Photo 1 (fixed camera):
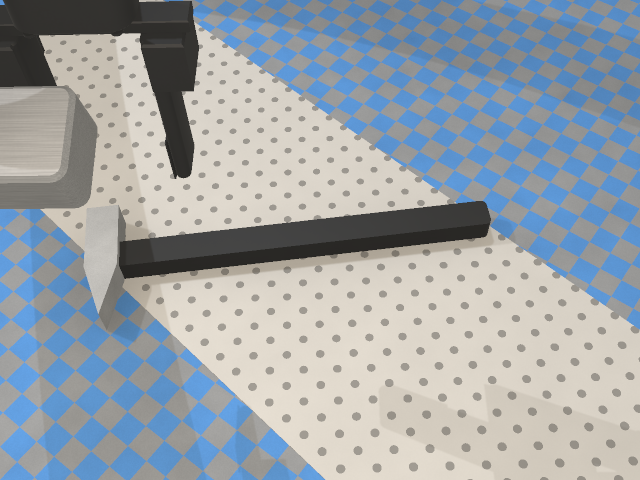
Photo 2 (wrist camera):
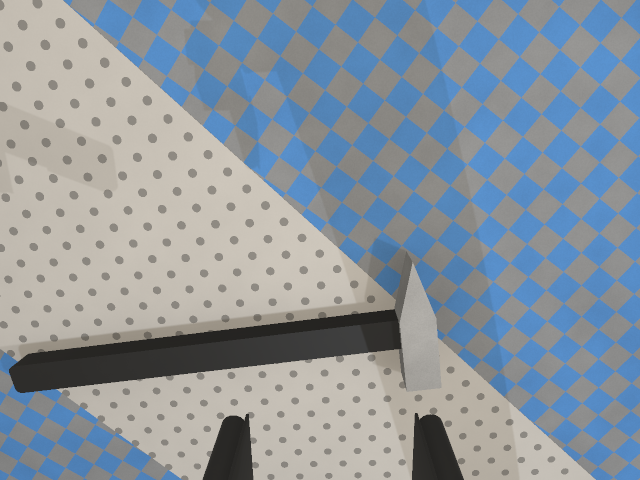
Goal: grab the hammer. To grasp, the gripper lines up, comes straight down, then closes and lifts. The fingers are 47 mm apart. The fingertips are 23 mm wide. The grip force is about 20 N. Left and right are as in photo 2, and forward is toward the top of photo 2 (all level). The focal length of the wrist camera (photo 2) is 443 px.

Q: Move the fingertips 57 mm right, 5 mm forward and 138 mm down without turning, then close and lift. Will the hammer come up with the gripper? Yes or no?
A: Yes

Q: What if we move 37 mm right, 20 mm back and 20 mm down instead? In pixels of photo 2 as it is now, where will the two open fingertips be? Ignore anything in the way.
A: [369, 454] and [506, 454]

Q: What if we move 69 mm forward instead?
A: [239, 217] and [428, 214]

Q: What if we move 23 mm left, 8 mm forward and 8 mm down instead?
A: [179, 405] and [334, 404]

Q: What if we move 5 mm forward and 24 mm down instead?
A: [262, 384] and [400, 383]
